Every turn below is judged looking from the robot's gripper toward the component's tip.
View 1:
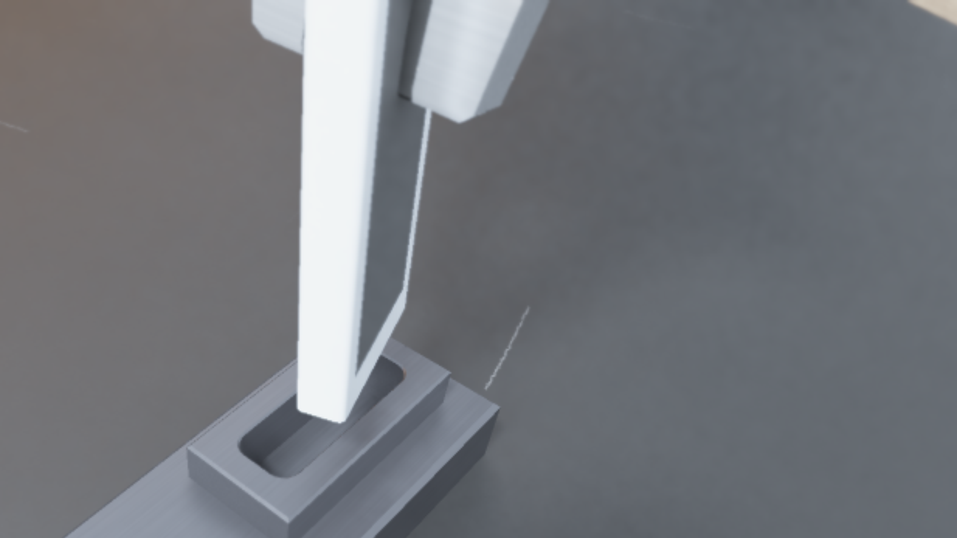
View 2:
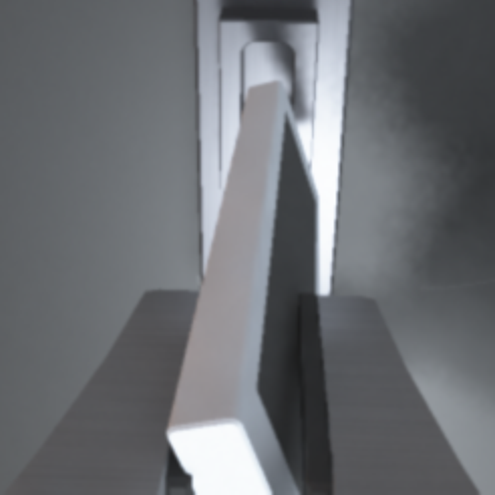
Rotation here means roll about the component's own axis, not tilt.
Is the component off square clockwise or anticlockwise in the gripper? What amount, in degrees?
18° anticlockwise
